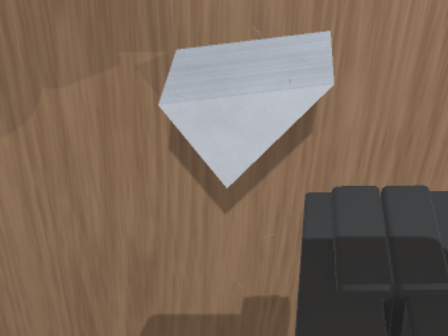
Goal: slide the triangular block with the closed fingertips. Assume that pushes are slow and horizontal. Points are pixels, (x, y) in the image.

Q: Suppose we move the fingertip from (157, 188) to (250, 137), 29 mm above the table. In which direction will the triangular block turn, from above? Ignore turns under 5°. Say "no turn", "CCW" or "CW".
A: CCW
